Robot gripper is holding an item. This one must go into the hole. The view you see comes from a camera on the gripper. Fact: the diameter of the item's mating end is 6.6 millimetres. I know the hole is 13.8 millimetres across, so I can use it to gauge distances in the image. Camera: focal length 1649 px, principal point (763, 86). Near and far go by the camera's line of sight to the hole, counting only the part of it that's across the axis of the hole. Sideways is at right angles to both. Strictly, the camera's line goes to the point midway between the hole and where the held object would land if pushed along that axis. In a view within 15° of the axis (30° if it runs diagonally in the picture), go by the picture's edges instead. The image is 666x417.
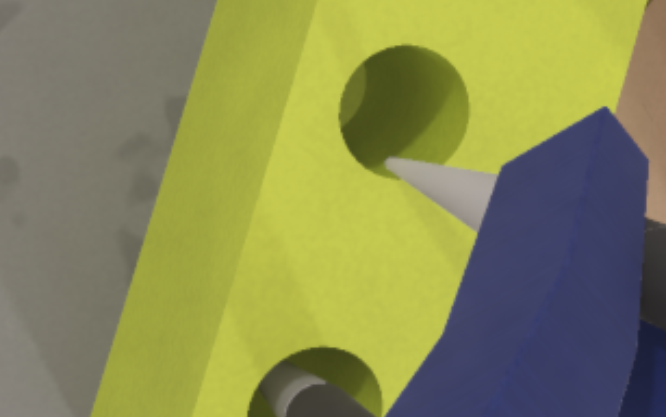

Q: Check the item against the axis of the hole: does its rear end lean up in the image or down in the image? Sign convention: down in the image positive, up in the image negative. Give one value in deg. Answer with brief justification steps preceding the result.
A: Leading end at (391, 163)
50 mm back along its center line: (611, 253)
If it were straight, that would be at (611, 253)
The difference has a component of 0.0 px up in the image
At about 13.36 px/mm, that's 0.0 / 13.36 = 0.0 mm
Its rear end leans asin(0.0 / 50) = 0° that way
Final answer: 0

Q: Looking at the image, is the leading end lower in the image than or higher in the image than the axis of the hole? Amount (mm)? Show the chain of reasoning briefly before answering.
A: Leading end at (391, 163), hole at (405, 112)
Gap along the axis ≈ 0.4 mm
Pushed straight in, it lands at (390, 162)
Its miss has a component of 52.6 px down in the image
Scale that way ≈ 9.92 px/mm
Offset = 52.6 / 9.92 = 5.3 mm
Final answer: Lower, 5.3 mm

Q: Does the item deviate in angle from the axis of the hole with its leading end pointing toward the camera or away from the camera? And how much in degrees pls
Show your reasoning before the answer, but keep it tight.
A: Leading end at (391, 163)
50 mm back along its center line: (611, 253)
If it were straight, that would be at (611, 253)
The difference has a component of 0.0 px away from the camera
At about 11.63 px/mm, that's 0.0 / 11.63 = 0.0 mm
Its rear end leans asin(0.0 / 50) = 0° that way
Final answer: 0°

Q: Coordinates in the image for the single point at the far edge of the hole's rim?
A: (464, 134)

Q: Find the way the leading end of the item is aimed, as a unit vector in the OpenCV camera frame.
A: [-0.52, -0.10, 0.85]
